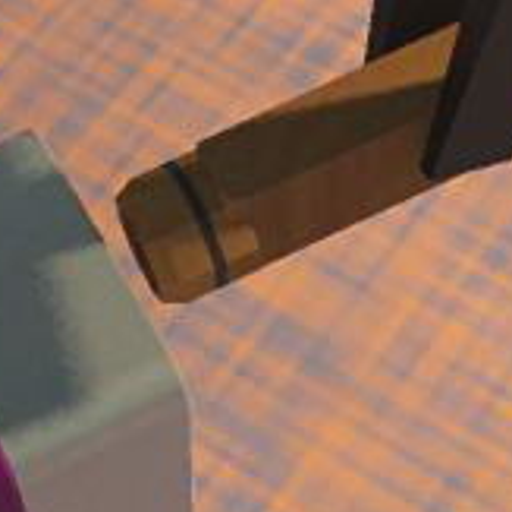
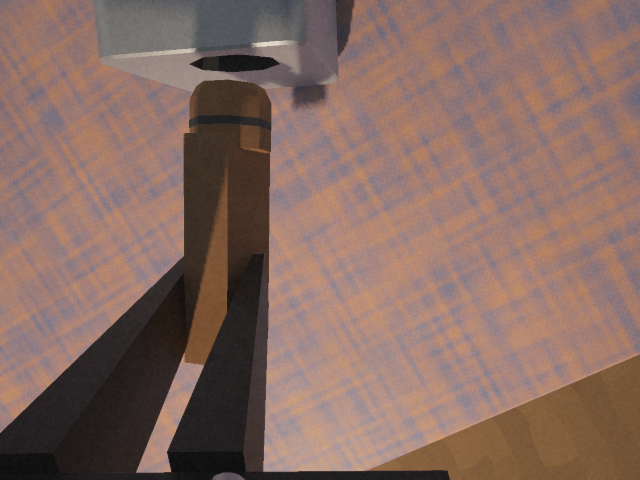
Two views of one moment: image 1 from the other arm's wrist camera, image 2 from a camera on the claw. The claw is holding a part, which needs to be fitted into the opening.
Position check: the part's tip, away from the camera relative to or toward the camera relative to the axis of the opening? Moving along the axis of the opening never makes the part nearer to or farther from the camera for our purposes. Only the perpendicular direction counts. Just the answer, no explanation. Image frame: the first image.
Toward
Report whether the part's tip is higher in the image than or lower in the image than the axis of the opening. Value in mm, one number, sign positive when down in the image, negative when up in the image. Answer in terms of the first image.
-2
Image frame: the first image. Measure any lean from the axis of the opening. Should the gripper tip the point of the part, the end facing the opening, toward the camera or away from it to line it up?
Toward the camera
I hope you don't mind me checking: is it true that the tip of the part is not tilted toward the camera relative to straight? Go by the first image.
Yes
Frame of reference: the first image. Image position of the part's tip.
[138, 251]
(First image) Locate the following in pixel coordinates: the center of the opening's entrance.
[101, 284]
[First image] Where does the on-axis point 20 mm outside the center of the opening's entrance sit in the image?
[209, 234]
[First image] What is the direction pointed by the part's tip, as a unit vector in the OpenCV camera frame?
[-0.91, 0.42, -0.05]
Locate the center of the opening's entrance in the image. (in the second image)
[235, 64]
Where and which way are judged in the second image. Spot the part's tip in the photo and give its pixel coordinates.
[230, 87]
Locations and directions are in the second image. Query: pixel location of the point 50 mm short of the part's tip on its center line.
[230, 272]
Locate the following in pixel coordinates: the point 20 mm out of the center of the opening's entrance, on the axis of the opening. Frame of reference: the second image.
[240, 138]
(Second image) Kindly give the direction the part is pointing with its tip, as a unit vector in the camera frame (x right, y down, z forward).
[0.02, -1.00, -0.09]
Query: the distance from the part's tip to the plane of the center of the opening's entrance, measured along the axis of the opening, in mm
7 mm
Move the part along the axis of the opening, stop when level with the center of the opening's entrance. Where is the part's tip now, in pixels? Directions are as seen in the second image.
[228, 60]
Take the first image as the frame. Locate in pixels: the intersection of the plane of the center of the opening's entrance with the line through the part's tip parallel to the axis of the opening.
[99, 268]
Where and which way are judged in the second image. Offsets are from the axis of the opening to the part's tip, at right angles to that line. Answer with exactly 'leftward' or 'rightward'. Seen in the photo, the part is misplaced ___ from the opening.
leftward
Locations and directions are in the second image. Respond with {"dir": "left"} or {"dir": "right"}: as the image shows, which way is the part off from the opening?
{"dir": "left"}
